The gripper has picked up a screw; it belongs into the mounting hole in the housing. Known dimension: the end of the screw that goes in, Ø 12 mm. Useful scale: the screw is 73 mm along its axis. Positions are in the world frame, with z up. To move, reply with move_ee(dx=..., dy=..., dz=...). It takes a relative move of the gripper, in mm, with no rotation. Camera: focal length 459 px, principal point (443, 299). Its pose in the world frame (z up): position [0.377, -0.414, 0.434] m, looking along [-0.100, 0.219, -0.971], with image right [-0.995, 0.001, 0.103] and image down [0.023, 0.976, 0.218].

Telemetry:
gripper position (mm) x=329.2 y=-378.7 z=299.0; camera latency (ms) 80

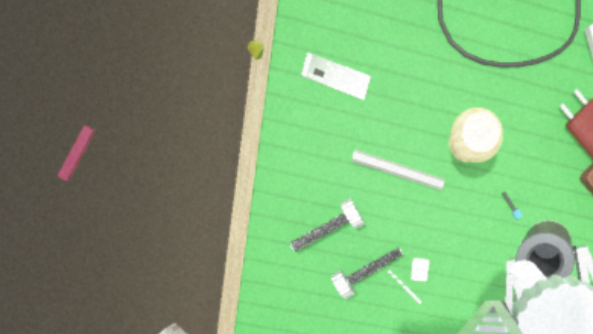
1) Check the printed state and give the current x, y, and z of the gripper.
x=329.2 y=-378.7 z=299.0
